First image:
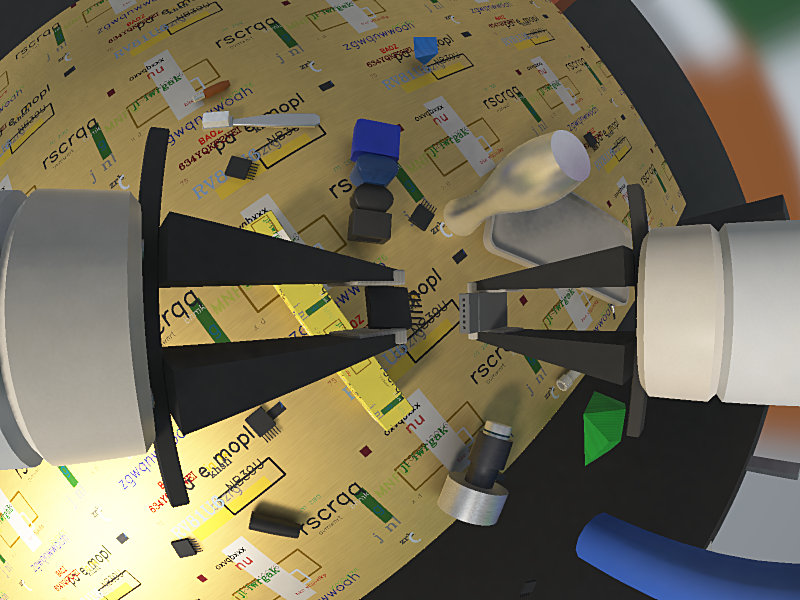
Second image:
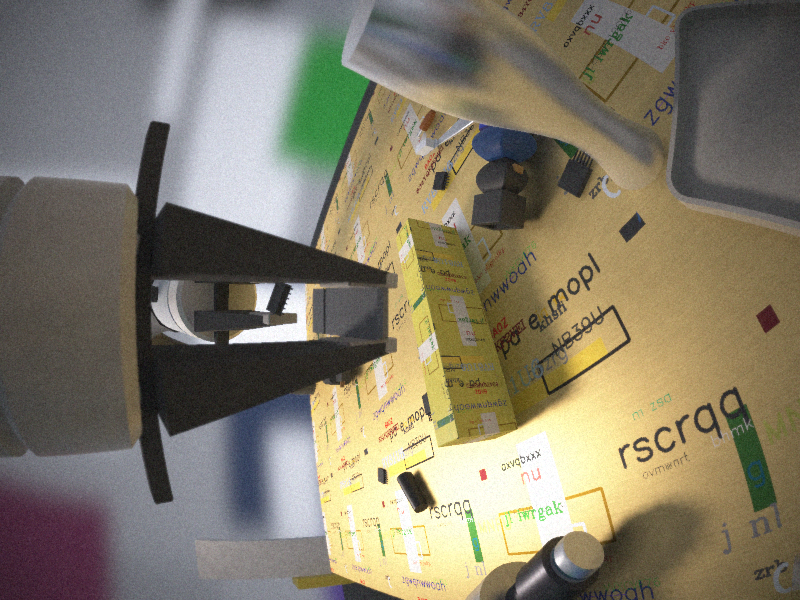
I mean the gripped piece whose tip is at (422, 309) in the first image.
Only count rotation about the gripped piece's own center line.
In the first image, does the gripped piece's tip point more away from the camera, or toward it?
away
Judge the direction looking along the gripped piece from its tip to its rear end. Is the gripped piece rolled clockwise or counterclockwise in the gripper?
clockwise
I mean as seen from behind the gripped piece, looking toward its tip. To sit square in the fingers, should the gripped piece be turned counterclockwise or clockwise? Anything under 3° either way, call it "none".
clockwise
